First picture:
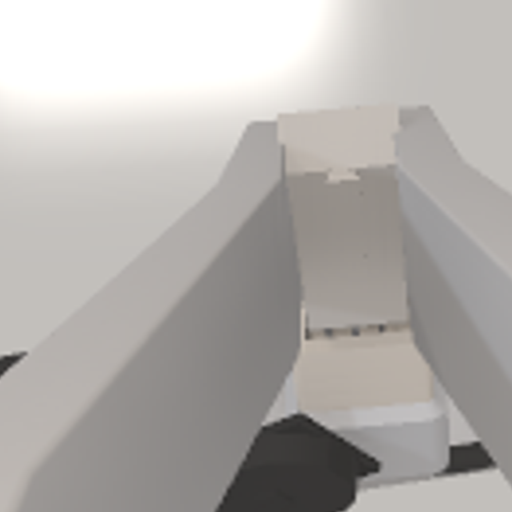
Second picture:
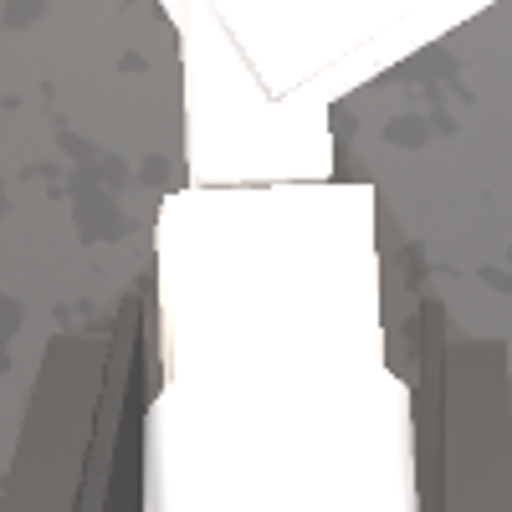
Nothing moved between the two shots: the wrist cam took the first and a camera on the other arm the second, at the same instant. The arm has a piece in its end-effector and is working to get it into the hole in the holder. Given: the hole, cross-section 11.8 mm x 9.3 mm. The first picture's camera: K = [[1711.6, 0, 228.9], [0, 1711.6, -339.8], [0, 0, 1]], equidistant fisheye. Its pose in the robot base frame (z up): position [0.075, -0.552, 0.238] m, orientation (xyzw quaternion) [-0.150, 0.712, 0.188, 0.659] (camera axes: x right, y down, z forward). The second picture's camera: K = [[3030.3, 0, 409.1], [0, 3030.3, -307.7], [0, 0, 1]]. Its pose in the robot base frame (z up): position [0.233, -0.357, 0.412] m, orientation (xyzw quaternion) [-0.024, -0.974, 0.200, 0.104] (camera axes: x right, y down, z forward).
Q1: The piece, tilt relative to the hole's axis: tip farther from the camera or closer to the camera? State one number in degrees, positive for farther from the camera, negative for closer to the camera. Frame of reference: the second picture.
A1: 0
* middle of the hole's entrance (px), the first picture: (356, 303)
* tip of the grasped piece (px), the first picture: (356, 299)
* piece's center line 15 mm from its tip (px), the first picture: (346, 209)
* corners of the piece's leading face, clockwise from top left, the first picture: (305, 275), (402, 266), (408, 323), (308, 332)
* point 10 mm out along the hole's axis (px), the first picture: (350, 245)
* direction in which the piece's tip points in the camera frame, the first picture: [0.12, 0.88, 0.47]
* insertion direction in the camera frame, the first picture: [0.12, 0.88, 0.47]
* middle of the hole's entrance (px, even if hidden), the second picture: (260, 207)
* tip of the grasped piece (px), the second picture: (259, 194)
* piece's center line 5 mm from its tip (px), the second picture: (255, 119)
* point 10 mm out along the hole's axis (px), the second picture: (251, 56)
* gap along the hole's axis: 1 mm
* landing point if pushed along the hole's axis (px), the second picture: (260, 207)
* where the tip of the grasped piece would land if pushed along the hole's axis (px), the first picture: (356, 303)
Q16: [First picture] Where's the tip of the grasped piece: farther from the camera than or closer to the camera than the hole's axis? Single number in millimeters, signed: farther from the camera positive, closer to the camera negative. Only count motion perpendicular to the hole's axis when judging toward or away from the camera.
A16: 0
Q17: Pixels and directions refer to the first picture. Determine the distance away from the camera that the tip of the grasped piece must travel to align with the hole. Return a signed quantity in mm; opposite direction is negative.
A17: 0
